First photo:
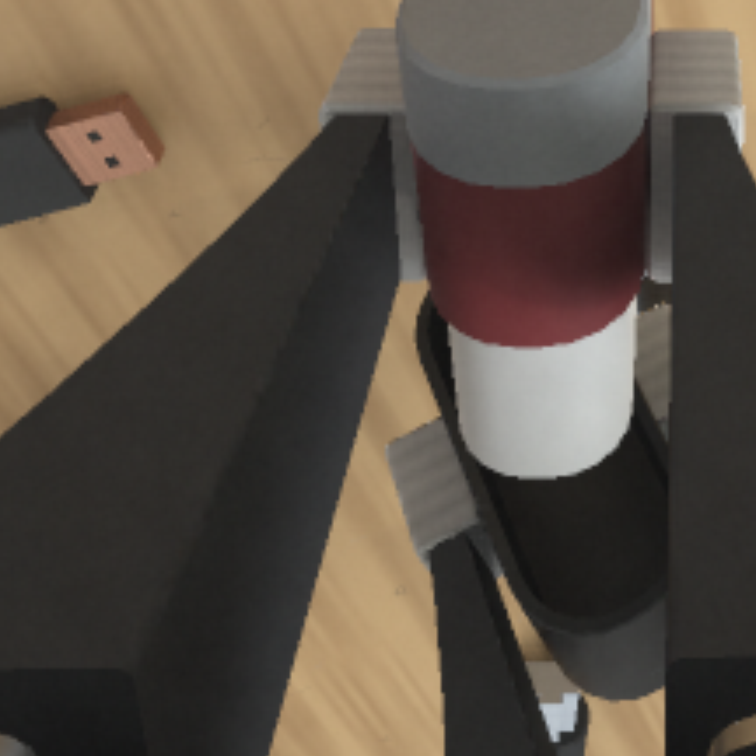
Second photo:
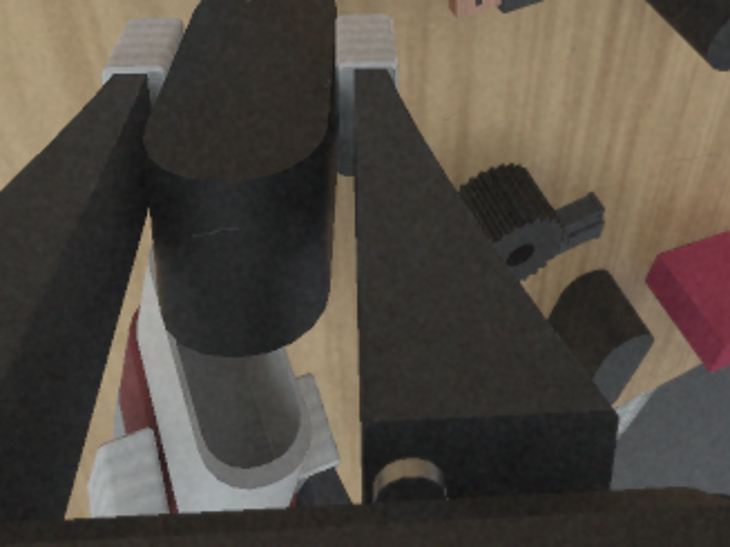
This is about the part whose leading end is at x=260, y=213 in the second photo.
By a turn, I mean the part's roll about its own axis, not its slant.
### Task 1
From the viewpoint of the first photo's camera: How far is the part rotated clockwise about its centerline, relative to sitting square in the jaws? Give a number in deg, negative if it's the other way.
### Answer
-2
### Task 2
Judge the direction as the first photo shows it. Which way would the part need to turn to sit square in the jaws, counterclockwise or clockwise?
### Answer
clockwise
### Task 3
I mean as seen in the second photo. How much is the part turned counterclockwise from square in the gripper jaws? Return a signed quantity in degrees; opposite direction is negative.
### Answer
-2
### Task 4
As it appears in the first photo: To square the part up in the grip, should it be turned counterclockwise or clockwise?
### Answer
clockwise
